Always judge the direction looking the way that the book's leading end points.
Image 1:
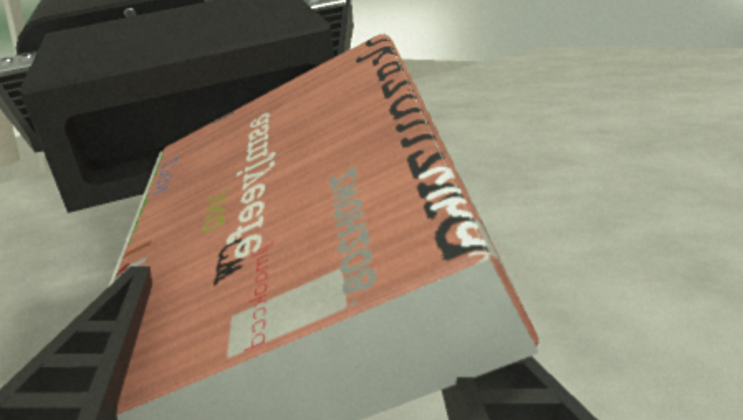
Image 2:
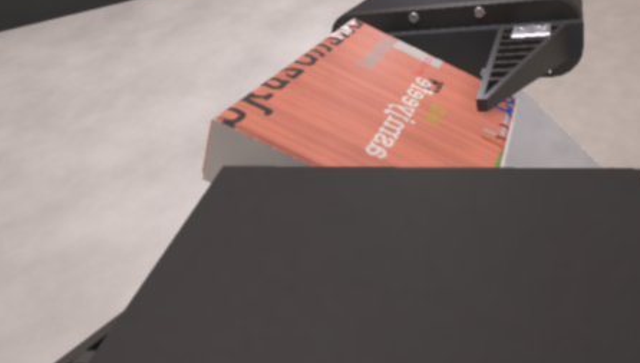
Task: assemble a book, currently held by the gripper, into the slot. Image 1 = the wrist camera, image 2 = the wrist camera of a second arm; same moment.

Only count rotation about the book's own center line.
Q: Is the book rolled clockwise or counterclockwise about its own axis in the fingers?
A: counterclockwise
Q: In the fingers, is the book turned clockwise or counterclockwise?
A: counterclockwise
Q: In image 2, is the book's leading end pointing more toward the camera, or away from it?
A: toward
